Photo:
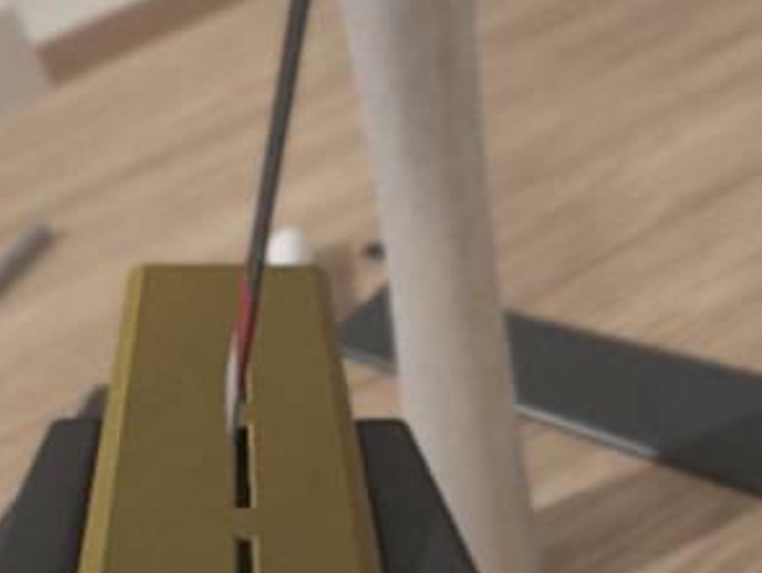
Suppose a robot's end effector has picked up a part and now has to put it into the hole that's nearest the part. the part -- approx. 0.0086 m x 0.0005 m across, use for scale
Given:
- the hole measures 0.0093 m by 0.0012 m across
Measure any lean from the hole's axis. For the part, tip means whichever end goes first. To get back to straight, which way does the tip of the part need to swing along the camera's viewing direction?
Away from the camera

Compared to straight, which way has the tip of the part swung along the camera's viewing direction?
Toward the camera

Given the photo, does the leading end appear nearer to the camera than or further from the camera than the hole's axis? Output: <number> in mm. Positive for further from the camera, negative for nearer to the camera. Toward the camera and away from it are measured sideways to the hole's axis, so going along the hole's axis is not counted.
-1.4

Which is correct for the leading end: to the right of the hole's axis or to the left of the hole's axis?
Left

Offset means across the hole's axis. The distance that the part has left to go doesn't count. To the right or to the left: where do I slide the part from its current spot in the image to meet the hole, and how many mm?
To the right, 1.0 mm

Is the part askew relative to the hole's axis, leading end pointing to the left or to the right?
Left

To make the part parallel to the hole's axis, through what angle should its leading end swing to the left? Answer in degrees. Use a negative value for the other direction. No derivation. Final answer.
-8

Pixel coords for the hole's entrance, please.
(242, 461)

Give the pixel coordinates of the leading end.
(230, 407)

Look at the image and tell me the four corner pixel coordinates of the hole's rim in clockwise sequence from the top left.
(234, 423), (248, 423), (251, 504), (236, 504)

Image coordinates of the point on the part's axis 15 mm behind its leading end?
(264, 203)

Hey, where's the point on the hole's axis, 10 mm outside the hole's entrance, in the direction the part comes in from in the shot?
(245, 361)

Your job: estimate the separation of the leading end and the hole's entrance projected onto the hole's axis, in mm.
6.9

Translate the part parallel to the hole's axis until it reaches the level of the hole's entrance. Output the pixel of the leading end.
(229, 474)
